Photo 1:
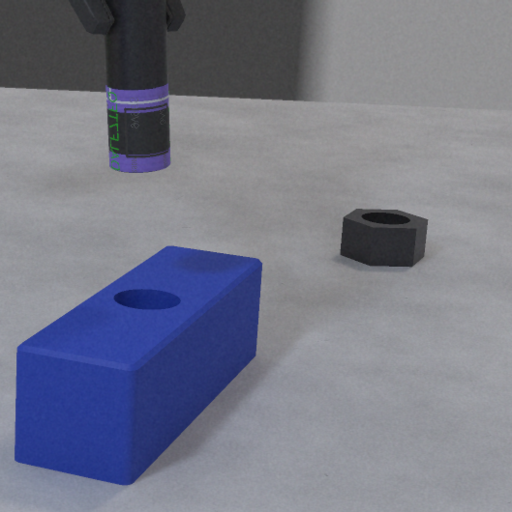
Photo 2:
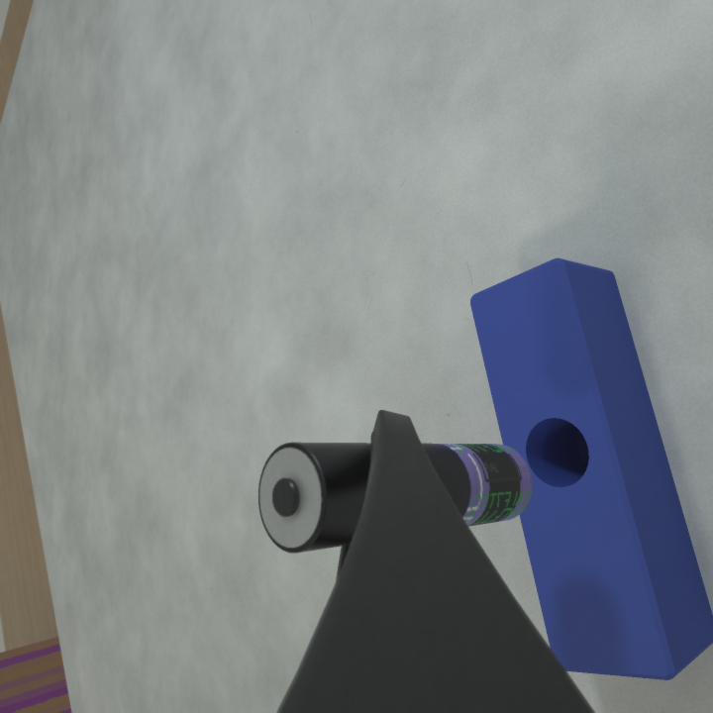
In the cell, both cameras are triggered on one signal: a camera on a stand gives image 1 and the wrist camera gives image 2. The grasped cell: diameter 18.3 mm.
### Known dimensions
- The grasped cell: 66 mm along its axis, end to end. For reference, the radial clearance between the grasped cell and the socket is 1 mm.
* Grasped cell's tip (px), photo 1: [140, 165]
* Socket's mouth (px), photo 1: [147, 299]
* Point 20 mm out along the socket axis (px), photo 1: [150, 235]
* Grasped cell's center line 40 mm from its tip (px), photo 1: [135, 32]
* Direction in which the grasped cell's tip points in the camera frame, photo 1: [0.05, 0.95, 0.32]
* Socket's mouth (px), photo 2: [556, 452]
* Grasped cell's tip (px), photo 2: [498, 481]
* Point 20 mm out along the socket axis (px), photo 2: [518, 459]
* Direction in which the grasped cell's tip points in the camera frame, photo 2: [0.71, 0.10, 0.70]
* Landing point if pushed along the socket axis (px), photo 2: [578, 464]
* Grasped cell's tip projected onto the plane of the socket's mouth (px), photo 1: [134, 292]

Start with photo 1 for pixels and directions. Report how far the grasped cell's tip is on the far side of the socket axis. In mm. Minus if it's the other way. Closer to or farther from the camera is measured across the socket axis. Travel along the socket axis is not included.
+6.5

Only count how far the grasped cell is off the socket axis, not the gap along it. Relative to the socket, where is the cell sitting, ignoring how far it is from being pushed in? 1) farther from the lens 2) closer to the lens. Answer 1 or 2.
1

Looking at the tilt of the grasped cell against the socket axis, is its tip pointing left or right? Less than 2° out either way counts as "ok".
Right

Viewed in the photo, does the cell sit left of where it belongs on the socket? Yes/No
Yes

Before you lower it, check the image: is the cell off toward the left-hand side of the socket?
Yes

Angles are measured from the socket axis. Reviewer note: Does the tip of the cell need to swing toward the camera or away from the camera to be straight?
The tip needs to swing 3° toward the camera.

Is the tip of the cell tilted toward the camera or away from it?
away

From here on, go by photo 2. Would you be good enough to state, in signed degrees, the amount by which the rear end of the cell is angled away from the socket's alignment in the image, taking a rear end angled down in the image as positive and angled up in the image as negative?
-4°

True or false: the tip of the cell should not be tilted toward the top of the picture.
False
